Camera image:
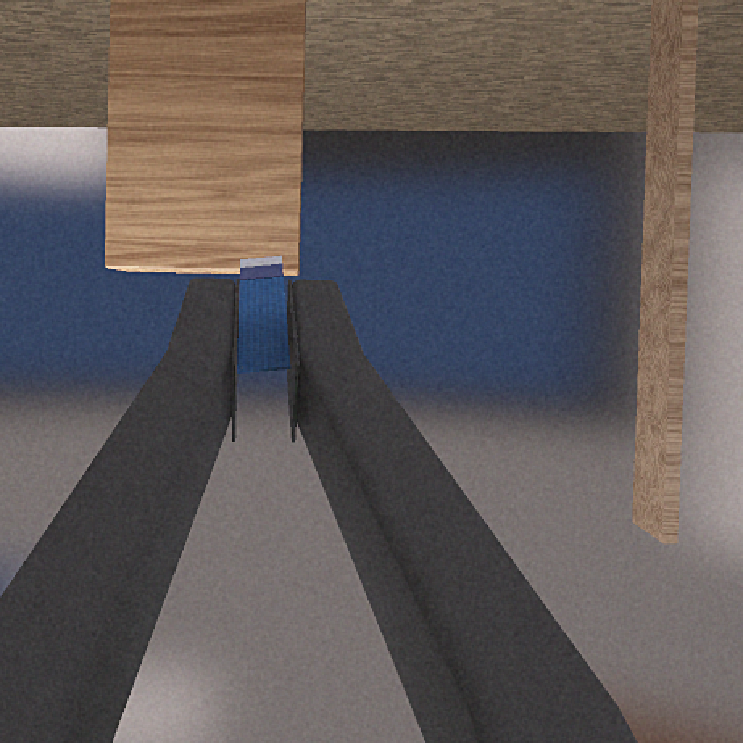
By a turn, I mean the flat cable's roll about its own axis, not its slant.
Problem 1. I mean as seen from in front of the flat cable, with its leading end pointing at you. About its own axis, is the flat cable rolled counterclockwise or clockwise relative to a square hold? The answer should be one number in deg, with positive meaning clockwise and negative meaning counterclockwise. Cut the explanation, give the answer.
7
